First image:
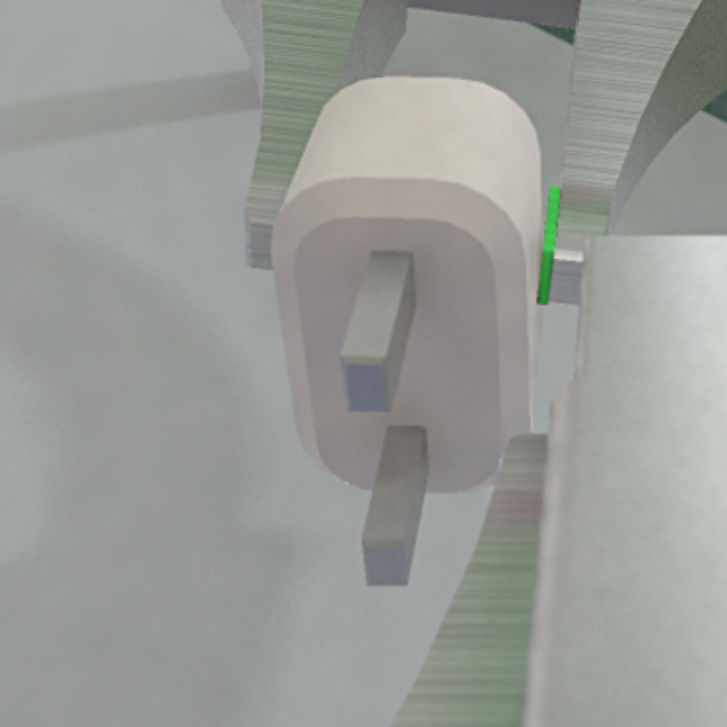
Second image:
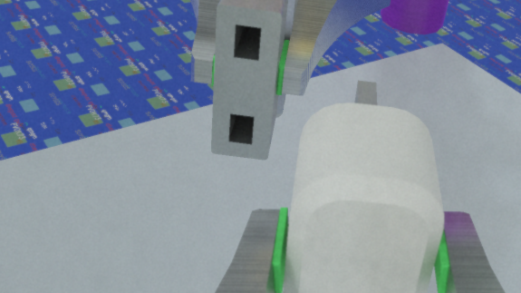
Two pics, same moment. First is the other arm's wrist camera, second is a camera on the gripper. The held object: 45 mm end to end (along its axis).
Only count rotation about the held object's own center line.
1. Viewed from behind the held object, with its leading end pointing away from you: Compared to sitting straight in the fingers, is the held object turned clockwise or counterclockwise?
Clockwise
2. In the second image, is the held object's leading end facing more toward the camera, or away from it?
Away
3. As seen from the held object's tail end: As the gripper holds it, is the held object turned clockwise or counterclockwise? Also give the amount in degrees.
Clockwise, 6.4°
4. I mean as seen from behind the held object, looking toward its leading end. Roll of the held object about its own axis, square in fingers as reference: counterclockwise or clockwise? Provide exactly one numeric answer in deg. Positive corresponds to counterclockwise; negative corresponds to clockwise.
-6.4
